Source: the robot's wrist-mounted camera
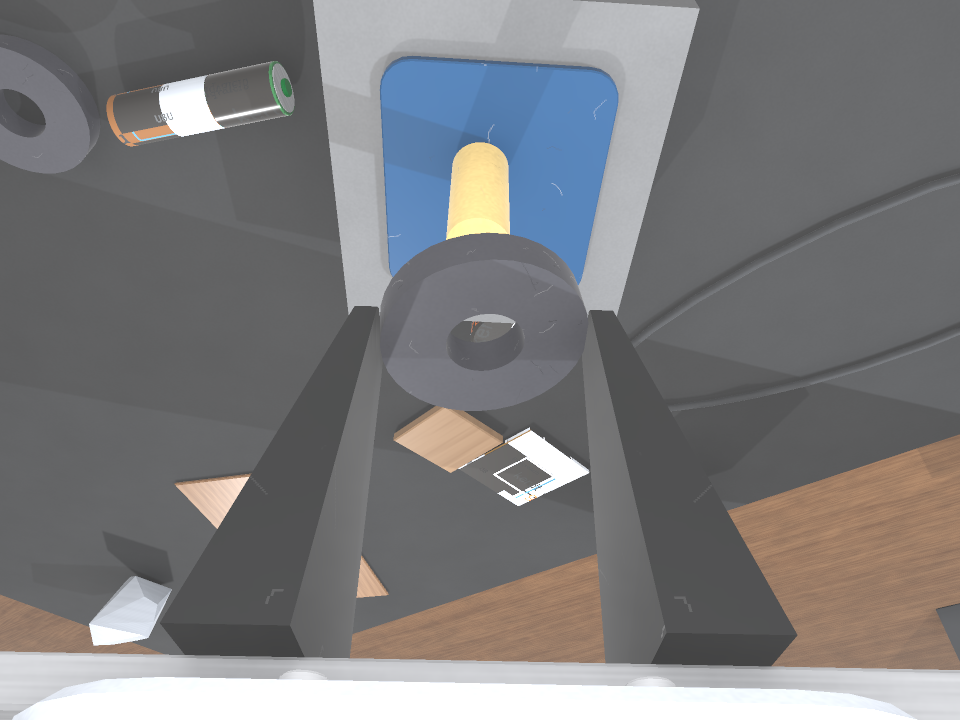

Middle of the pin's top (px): (477, 250)
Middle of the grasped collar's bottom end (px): (480, 315)
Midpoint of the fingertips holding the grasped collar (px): (483, 329)
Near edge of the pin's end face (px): (478, 231)
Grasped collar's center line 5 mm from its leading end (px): (483, 333)
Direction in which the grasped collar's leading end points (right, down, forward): [-0.11, -0.71, 0.69]
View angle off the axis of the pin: 37°
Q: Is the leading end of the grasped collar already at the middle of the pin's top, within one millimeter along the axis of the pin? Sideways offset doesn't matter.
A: No
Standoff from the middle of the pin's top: 21.7 mm
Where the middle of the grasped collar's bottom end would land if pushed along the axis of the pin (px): (482, 246)
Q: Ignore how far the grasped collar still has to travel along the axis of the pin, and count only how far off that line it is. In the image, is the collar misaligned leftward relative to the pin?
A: No
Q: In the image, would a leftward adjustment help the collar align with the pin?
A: Yes
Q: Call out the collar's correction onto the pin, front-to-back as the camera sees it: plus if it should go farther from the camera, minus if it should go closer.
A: +1.1 mm
